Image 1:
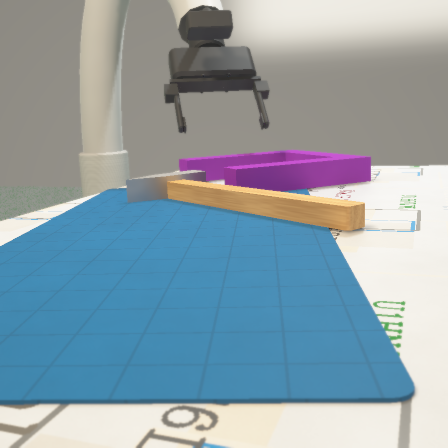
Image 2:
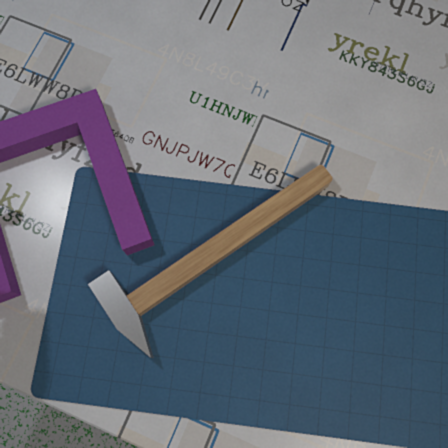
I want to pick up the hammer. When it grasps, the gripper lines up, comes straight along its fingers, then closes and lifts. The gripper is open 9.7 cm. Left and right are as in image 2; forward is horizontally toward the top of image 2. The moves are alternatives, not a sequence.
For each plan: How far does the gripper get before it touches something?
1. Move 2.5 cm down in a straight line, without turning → All the way
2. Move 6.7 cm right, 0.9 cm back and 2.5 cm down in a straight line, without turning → All the way
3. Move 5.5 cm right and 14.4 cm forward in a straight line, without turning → All the way
